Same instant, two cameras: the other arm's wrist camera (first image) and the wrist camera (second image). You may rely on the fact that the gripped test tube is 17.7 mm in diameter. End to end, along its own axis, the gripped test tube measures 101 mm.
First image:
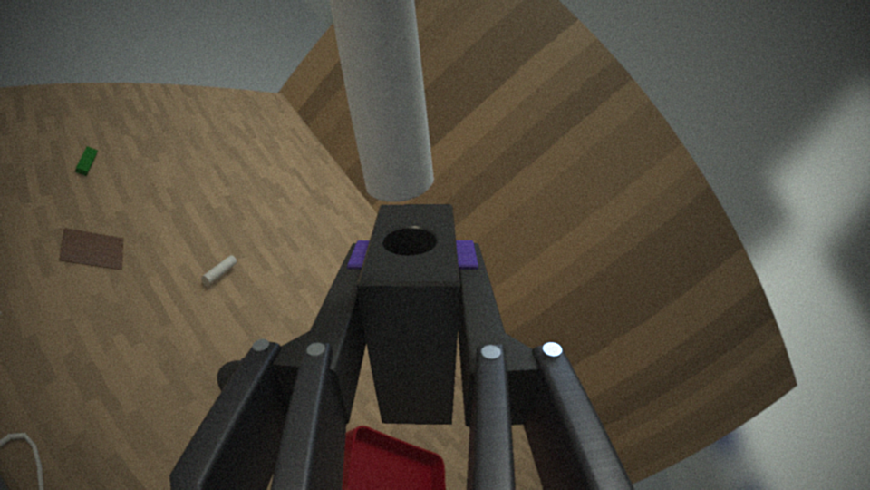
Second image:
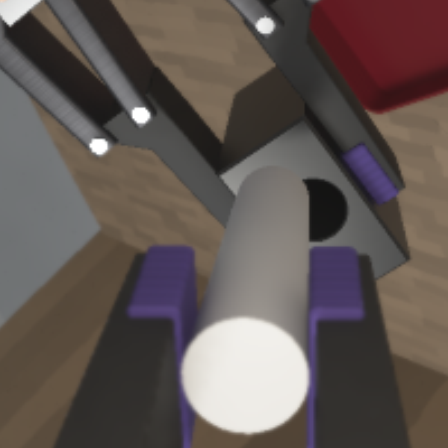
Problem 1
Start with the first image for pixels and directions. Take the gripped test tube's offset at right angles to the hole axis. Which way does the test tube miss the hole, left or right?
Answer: left
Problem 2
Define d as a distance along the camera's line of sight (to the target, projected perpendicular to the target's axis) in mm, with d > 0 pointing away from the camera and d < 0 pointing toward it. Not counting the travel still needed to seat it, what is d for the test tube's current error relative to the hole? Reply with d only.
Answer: -17.9
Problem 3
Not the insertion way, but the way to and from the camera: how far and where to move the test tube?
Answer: 17.9 mm farther from the camera
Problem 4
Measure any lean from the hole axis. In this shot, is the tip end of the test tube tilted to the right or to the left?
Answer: It's tilted to the right.
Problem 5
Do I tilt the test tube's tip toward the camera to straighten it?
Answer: Yes.
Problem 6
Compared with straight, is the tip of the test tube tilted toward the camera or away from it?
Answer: The tip is tilted 7.5° away from the camera.
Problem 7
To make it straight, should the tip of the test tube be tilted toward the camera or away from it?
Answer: The tip should be tilted 7.5° toward the camera.
